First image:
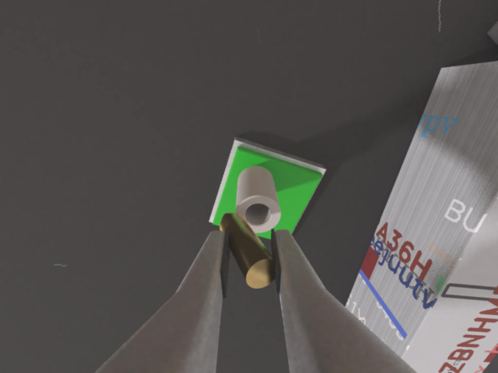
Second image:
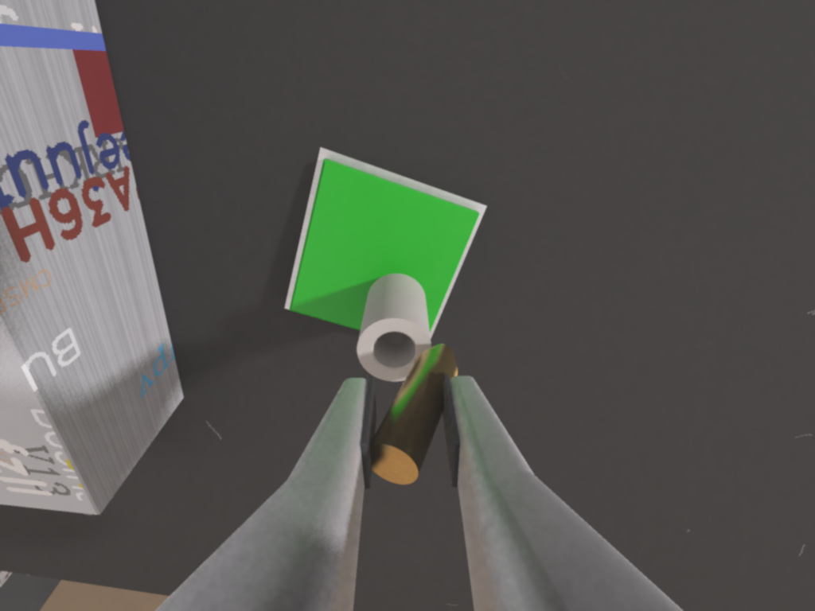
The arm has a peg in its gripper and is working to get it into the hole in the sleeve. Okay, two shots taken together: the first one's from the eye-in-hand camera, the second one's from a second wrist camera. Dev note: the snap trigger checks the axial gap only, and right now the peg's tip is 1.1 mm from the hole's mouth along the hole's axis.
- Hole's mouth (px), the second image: (394, 351)
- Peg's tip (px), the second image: (443, 351)
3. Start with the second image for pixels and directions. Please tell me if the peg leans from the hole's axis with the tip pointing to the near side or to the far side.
Near side
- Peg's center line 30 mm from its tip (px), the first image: (254, 260)
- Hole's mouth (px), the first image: (258, 215)
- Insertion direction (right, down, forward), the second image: [-0.01, -0.44, 0.90]
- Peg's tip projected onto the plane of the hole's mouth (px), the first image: (228, 215)
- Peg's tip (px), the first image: (228, 217)
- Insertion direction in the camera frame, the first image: [-0.01, -0.47, 0.88]
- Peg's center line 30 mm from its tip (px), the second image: (403, 438)
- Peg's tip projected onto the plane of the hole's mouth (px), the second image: (443, 349)
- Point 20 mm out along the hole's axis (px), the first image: (260, 246)
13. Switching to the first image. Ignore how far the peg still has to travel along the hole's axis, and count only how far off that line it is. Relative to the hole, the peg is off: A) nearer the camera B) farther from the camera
B
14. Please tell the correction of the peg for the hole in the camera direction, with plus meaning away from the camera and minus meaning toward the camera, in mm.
-0.8 mm
